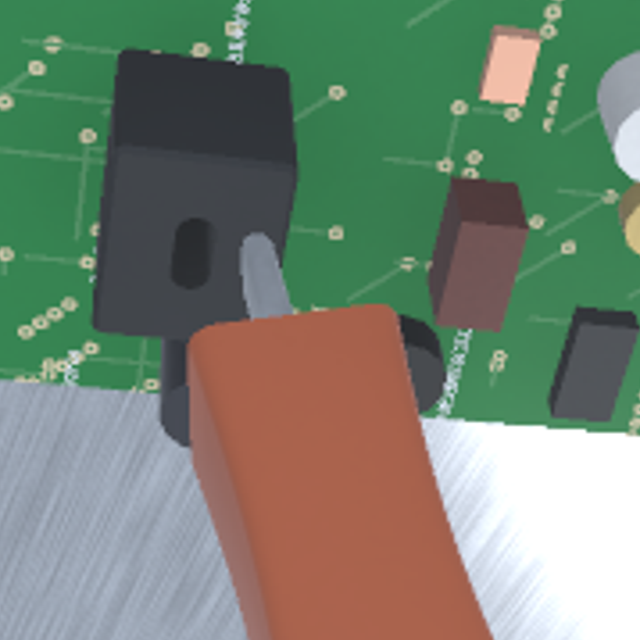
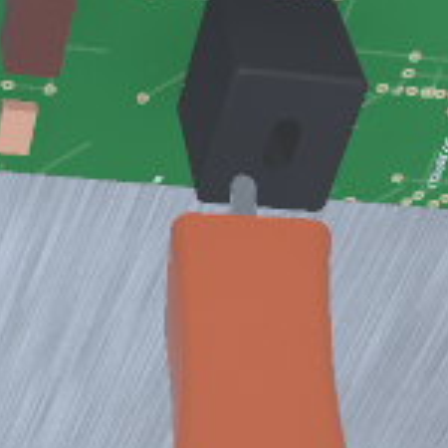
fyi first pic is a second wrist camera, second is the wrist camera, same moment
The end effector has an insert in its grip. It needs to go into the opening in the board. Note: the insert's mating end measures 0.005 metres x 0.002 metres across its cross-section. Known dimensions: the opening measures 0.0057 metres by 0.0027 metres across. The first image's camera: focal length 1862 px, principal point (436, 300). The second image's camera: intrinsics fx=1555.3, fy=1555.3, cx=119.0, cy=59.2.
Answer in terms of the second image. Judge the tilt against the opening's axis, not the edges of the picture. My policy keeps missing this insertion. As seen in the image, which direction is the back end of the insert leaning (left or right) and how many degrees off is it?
Left, 6 degrees
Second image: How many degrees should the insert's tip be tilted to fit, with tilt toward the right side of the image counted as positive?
-6°
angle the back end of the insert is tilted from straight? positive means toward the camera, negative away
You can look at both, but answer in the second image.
+9°
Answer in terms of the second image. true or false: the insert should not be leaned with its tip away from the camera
true
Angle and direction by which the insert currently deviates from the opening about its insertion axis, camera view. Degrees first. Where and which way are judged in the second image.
9° counterclockwise
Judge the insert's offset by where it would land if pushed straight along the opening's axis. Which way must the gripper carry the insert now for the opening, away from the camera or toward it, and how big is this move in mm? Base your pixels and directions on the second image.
Toward the camera, 0.9 mm.
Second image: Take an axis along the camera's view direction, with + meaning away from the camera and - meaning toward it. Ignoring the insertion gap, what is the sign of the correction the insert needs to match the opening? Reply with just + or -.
-
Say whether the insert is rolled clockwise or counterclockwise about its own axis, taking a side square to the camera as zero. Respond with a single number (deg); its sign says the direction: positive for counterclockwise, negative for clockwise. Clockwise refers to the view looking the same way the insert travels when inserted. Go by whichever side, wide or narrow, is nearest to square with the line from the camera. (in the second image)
-7
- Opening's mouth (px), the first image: (193, 254)
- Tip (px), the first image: (255, 258)
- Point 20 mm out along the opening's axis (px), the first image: (194, 453)
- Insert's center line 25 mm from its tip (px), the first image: (340, 559)
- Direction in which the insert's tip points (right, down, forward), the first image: [-0.25, -0.67, 0.70]
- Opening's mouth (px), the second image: (281, 145)
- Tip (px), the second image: (241, 195)
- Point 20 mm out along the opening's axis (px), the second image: (332, 312)
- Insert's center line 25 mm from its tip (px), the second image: (251, 394)
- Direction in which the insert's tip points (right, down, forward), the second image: [0.04, -0.49, 0.87]
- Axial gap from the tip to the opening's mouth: 3.8 mm
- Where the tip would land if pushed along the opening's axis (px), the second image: (234, 166)
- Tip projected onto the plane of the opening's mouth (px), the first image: (253, 224)
